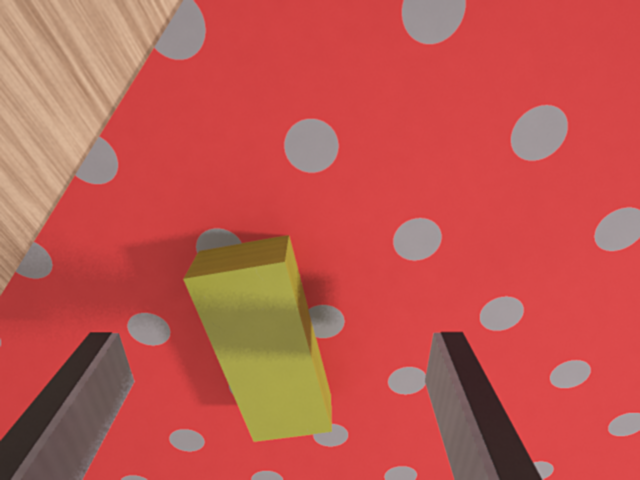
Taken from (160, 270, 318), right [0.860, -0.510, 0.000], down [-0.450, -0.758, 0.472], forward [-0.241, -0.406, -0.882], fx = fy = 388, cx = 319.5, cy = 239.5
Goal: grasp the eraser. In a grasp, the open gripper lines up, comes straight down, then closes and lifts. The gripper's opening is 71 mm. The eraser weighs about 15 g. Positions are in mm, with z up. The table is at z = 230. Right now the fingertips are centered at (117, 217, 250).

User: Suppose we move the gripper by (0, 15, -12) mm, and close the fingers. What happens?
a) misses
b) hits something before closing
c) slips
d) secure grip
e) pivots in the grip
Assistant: d

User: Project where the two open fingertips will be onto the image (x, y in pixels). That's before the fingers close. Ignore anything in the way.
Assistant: (105, 285) and (393, 284)

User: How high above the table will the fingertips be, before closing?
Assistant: 9 mm
